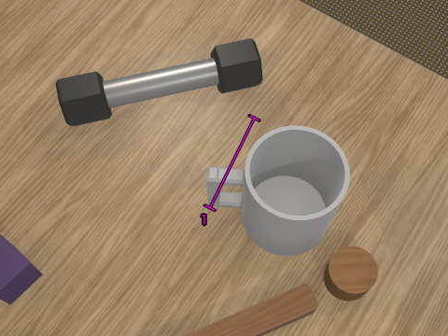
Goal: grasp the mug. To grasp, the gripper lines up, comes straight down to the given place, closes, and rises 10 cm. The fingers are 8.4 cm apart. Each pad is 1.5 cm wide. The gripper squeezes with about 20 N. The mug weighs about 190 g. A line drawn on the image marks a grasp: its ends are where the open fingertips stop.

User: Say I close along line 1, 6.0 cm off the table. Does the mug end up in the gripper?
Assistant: Yes
